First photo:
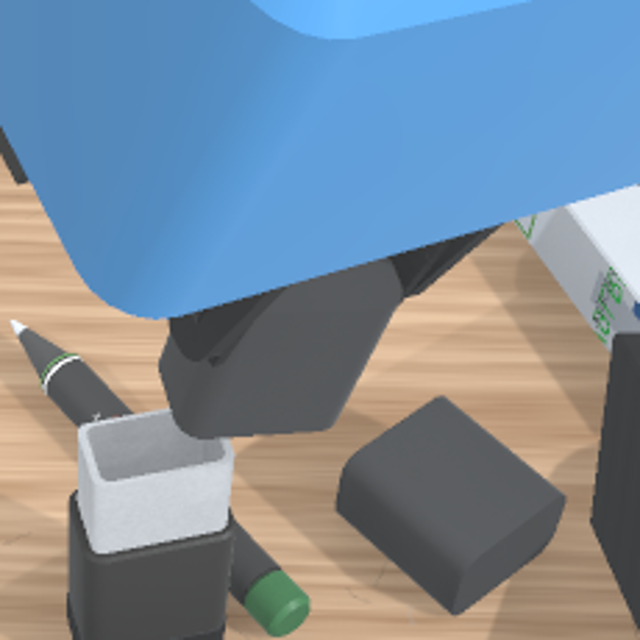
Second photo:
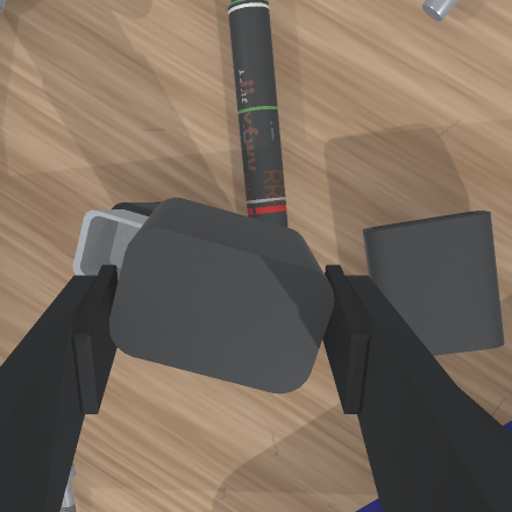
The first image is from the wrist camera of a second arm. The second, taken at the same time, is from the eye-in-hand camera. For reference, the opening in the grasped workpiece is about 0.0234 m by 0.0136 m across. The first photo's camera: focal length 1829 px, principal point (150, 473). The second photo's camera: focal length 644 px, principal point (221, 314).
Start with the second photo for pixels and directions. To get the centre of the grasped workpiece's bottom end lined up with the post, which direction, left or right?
Left
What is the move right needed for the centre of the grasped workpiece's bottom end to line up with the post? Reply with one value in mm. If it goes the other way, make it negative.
-16.5
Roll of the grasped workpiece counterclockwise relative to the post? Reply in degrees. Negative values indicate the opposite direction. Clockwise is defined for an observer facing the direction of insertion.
0
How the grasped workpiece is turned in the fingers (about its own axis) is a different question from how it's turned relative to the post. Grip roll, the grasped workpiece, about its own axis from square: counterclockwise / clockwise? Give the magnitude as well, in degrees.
15° clockwise
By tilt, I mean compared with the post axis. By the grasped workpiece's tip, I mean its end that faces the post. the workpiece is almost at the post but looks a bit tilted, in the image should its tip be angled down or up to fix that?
its tip should be angled down.
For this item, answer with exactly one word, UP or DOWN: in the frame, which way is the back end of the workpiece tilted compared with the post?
DOWN
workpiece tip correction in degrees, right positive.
9
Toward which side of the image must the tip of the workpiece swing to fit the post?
Right
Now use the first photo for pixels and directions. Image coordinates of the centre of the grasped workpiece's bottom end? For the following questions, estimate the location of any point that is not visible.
(247, 390)
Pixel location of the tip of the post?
(155, 443)
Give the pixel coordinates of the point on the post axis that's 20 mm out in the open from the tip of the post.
(160, 356)
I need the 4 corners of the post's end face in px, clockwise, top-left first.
(74, 425), (214, 399), (237, 461), (94, 488)
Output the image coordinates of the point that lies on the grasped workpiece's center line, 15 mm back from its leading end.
(275, 330)
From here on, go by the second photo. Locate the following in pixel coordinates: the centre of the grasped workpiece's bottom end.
(222, 262)
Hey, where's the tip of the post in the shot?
(135, 258)
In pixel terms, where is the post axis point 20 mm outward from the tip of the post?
(96, 269)
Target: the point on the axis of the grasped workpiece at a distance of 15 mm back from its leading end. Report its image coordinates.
(221, 284)
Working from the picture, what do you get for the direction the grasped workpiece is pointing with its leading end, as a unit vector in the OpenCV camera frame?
[0.01, -0.30, 0.95]
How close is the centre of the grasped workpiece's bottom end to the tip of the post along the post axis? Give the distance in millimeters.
3.0 mm
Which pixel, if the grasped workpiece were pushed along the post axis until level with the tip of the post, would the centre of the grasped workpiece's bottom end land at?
(225, 260)
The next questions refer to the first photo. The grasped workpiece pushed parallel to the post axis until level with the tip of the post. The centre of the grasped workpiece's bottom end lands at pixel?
(246, 403)
